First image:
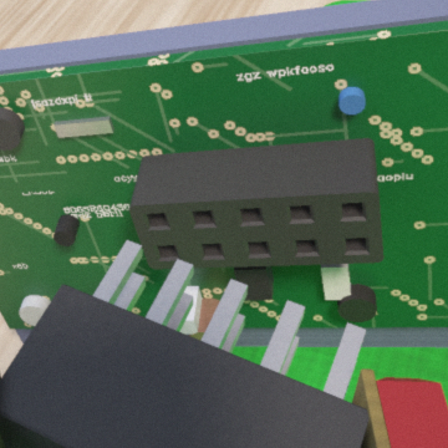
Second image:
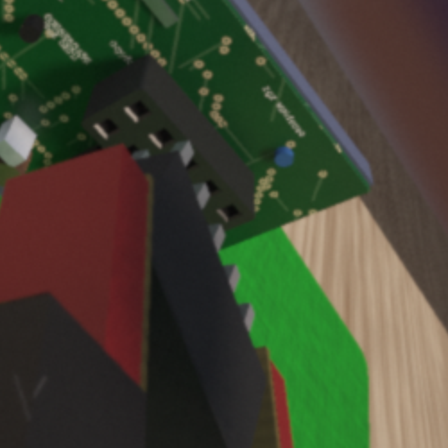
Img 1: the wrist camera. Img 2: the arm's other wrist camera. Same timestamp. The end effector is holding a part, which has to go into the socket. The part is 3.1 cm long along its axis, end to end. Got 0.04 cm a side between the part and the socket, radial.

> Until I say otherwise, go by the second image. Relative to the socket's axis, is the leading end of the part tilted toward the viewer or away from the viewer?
Away
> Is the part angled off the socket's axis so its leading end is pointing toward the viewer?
No
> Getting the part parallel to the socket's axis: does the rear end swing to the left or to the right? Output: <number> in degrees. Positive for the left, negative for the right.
-13
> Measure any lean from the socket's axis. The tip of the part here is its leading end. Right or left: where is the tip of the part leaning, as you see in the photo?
right
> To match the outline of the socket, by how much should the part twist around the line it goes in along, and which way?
Anticlockwise, 13°.
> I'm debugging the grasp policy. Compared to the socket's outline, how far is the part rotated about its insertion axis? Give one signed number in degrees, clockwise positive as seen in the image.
13°
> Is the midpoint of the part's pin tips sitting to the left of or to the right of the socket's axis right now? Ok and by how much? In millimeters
6.0 mm right
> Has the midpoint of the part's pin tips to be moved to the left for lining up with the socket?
Yes
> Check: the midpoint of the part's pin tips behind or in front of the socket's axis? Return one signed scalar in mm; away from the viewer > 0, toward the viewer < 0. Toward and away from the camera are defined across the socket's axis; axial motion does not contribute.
-5.1
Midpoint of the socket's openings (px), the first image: (254, 233)
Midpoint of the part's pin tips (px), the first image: (237, 302)
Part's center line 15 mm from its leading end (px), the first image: (195, 393)
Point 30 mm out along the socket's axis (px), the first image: (242, 393)
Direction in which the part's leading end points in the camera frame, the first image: [0.46, -0.67, 0.58]
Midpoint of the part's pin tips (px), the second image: (195, 233)
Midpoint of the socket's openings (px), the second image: (170, 171)
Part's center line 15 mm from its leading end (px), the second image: (169, 285)
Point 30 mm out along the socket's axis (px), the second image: (153, 291)
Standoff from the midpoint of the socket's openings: 20.6 mm
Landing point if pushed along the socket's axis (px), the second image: (201, 156)
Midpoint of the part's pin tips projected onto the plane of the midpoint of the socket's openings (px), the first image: (247, 200)
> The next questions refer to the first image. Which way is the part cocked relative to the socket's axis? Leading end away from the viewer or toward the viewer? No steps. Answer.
Toward
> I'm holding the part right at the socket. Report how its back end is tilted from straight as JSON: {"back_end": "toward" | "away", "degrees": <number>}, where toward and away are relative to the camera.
{"back_end": "away", "degrees": 6}
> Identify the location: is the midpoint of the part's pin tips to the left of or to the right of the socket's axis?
Left
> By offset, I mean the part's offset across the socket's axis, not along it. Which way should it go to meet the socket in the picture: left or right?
Right
